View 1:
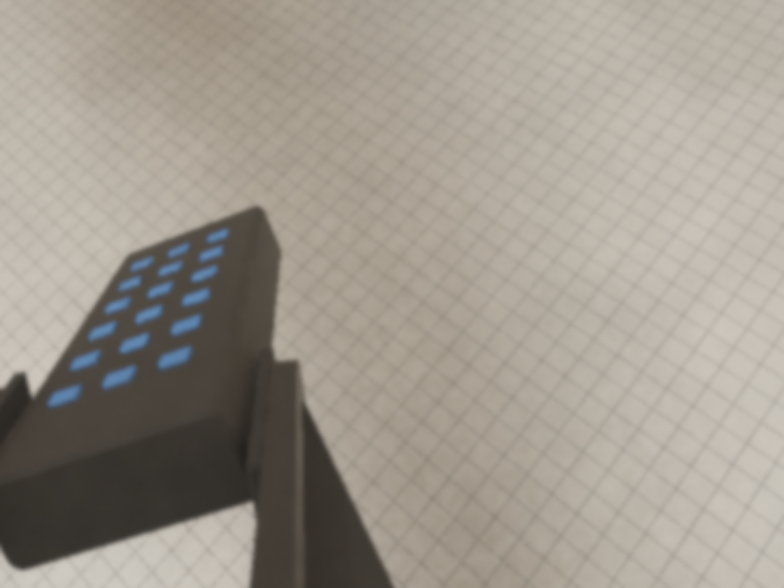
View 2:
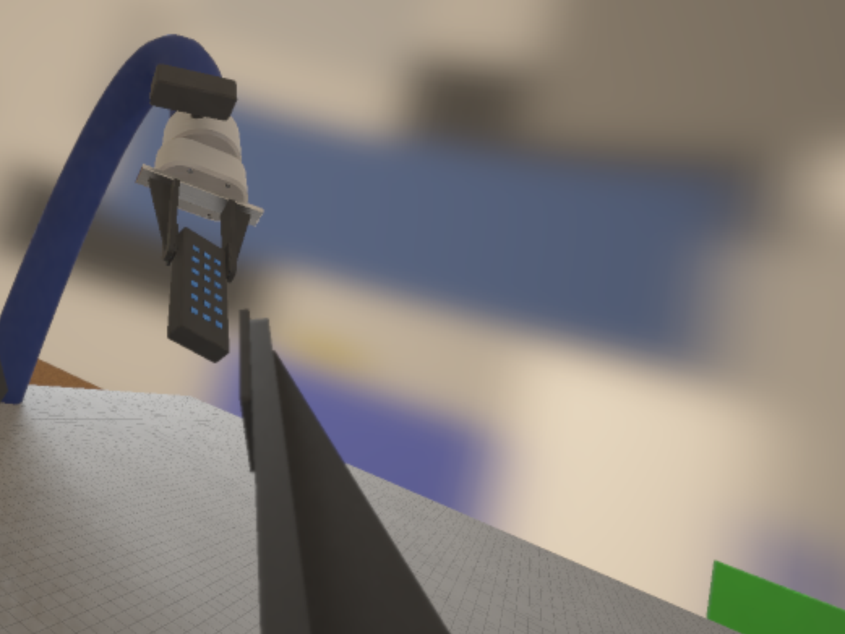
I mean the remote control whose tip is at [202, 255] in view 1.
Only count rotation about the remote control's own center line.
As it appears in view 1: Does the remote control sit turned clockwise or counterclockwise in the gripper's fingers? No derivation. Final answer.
Counterclockwise
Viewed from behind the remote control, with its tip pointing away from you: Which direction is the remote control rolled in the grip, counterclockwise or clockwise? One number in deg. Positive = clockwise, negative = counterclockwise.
-14
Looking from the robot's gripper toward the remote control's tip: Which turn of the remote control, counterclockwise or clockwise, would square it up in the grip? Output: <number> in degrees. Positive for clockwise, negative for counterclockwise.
14
